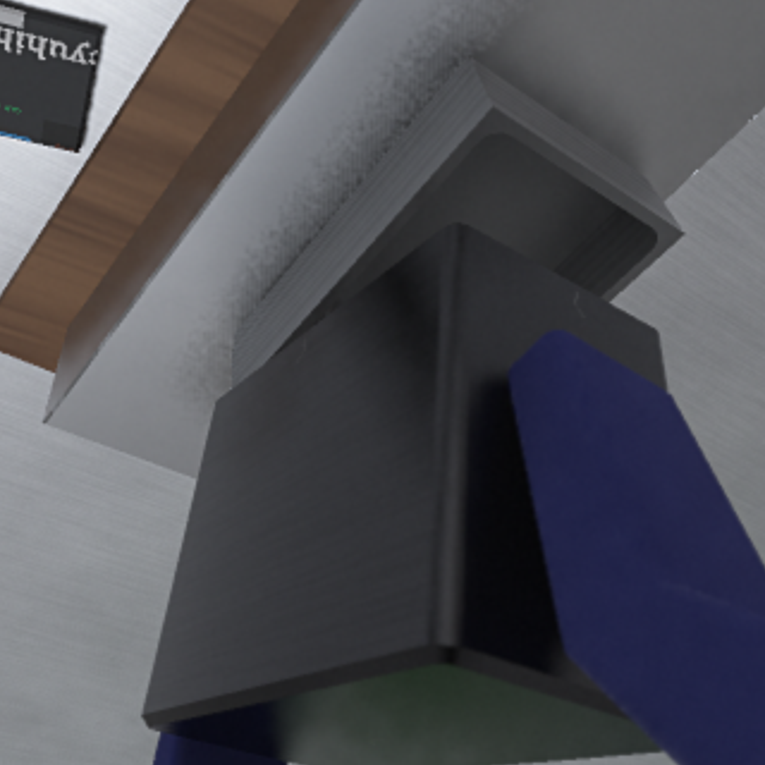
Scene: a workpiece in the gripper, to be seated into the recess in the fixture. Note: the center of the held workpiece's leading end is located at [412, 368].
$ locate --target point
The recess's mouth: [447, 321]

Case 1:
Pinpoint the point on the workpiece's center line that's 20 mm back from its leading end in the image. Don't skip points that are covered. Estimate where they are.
[401, 530]
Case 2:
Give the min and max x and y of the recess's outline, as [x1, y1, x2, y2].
[247, 124, 666, 468]
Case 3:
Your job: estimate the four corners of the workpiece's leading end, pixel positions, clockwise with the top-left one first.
[220, 399], [457, 219], [654, 328], [382, 465]
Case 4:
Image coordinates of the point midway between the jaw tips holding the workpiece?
[382, 577]
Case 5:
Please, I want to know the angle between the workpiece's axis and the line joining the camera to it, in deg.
60
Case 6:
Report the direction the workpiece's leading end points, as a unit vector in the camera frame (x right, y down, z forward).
[0.11, -0.75, 0.65]
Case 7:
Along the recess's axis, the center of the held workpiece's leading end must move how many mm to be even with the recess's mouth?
12 mm
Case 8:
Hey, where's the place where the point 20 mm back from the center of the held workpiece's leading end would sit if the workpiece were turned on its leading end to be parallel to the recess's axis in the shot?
[441, 507]
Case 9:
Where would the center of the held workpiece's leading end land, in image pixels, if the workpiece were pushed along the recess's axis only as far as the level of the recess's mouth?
[398, 302]
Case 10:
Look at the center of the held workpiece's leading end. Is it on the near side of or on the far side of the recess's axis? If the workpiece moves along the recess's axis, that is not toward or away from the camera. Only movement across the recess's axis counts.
near side
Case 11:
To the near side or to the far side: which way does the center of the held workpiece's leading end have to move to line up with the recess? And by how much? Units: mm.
6 mm to the far side
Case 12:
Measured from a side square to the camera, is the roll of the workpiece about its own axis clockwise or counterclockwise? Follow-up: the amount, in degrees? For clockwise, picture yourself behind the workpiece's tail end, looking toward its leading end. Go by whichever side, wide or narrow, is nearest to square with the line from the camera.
35° clockwise
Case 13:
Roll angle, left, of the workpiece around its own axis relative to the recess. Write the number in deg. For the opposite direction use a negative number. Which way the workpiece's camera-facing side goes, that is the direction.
2
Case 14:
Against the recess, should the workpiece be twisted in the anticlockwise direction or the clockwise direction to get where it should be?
clockwise
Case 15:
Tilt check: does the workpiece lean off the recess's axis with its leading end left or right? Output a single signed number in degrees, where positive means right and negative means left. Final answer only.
14
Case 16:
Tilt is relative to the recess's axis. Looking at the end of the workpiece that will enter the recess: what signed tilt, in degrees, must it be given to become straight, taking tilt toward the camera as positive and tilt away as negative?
-12°
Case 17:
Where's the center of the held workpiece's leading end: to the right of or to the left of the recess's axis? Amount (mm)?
6 mm left
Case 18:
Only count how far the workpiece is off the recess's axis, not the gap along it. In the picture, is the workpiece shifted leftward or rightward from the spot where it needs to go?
It's shifted leftward.
